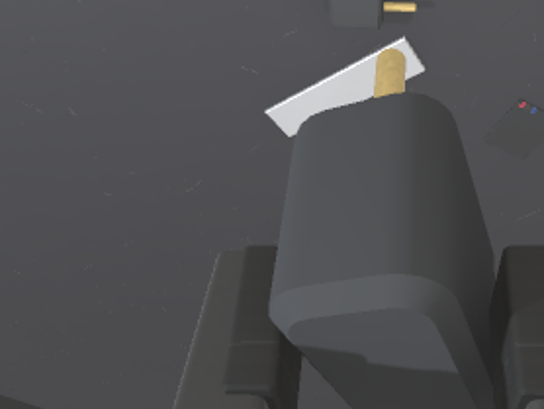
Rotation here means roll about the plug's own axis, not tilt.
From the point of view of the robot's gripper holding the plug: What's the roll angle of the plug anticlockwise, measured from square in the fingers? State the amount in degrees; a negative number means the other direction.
17
